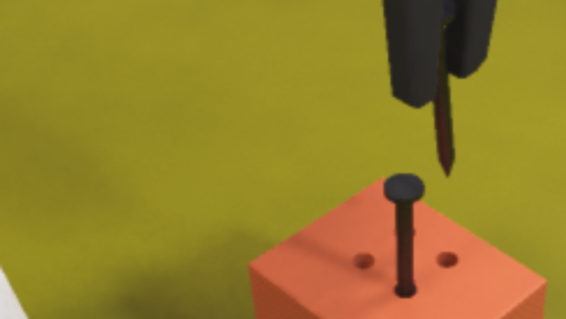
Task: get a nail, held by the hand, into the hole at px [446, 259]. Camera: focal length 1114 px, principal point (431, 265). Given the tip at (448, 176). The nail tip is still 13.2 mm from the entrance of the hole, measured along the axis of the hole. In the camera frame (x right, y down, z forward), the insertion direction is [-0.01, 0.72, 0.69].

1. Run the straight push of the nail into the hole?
No. Swing the nail's top 4 deg right and 6 deg away from the camera, pivoting on its tip. Move the nail 4.3 mm towards the camera. Then push it straight in.

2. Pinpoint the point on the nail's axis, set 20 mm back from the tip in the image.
(439, 73)

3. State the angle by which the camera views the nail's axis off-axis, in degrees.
45 deg

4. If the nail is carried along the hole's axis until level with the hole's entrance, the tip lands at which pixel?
(446, 240)
